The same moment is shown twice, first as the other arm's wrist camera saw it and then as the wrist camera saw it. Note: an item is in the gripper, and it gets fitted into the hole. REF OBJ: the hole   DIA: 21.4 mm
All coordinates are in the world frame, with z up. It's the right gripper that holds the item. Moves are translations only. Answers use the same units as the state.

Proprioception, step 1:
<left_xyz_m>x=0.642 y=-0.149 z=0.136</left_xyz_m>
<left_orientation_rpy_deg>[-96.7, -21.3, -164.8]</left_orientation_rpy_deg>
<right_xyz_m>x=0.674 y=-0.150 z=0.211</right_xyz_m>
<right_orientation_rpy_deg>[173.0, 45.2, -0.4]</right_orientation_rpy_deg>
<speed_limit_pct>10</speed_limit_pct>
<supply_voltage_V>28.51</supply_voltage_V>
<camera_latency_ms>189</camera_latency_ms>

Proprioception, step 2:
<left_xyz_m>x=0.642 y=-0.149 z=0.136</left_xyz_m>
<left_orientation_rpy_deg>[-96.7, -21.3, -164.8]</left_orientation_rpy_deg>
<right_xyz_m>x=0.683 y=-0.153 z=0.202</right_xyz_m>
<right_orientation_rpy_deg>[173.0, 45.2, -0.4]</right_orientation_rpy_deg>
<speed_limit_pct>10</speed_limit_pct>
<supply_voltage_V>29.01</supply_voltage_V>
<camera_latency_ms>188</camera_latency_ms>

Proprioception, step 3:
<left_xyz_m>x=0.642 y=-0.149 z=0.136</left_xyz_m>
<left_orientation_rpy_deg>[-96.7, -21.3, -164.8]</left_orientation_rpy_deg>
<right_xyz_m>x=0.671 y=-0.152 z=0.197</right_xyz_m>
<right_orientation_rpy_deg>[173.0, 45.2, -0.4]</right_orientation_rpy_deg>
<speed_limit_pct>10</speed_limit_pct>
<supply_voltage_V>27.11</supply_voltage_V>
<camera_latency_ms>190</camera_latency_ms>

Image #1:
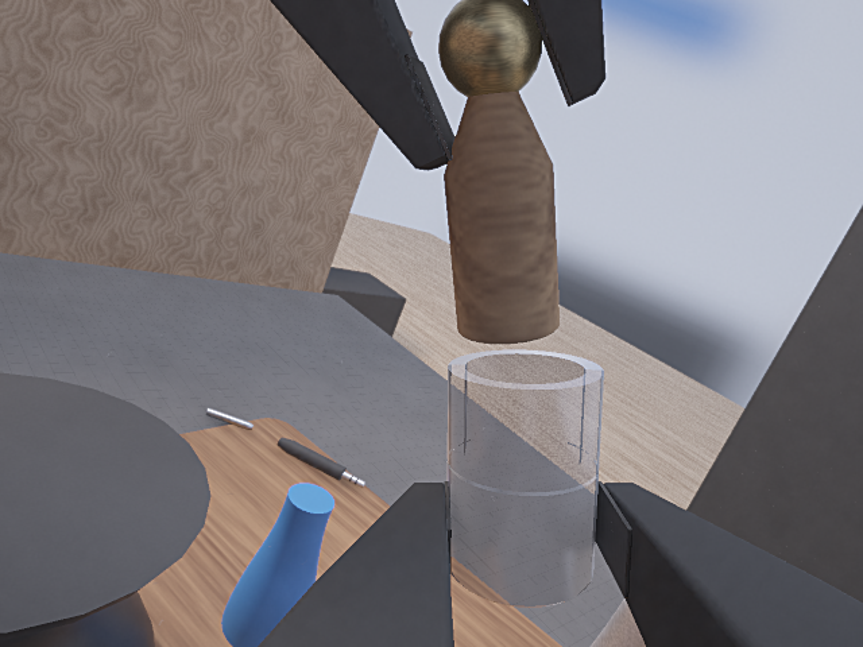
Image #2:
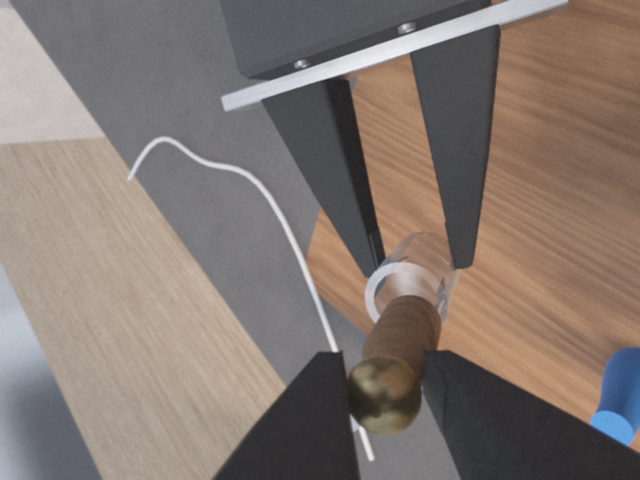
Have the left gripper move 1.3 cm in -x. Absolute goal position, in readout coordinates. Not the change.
x=0.629 y=-0.149 z=0.136
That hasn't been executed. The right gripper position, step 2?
x=0.683 y=-0.153 z=0.202
